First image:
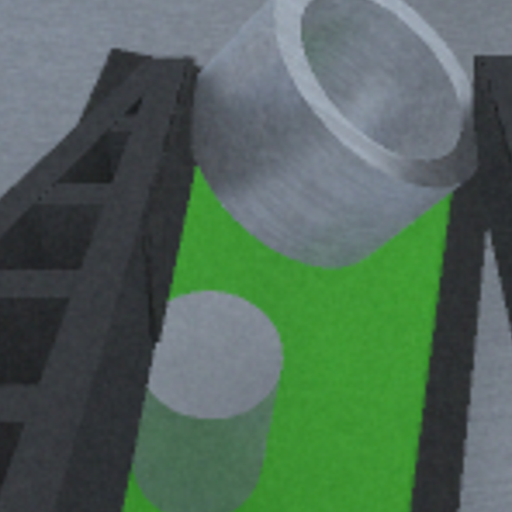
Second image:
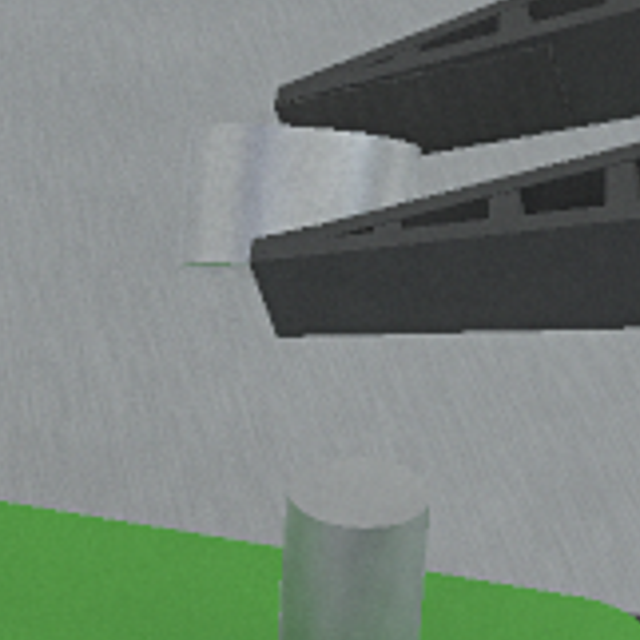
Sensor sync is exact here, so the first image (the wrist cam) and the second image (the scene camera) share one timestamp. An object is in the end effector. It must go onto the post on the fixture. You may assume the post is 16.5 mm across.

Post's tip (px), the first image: [210, 352]
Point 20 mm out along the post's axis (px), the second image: [370, 336]
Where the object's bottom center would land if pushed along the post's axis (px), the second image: [281, 459]
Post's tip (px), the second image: [359, 491]
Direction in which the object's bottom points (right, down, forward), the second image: [-0.07, 0.99, -0.08]
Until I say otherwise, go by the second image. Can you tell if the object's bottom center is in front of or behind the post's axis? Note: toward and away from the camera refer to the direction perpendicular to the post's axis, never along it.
Behind
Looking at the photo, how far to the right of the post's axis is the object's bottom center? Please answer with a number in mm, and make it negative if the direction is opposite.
-9.1
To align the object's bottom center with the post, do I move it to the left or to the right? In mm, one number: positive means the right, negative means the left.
9.1
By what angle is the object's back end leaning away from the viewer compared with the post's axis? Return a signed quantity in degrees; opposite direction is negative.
29.2
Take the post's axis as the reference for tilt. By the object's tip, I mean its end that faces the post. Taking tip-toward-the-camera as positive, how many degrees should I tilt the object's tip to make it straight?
-29.2 degrees
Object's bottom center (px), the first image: [289, 158]
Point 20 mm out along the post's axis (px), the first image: [223, 245]
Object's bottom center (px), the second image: [292, 277]
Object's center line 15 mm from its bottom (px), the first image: [378, 76]
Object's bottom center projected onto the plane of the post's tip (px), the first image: [267, 288]
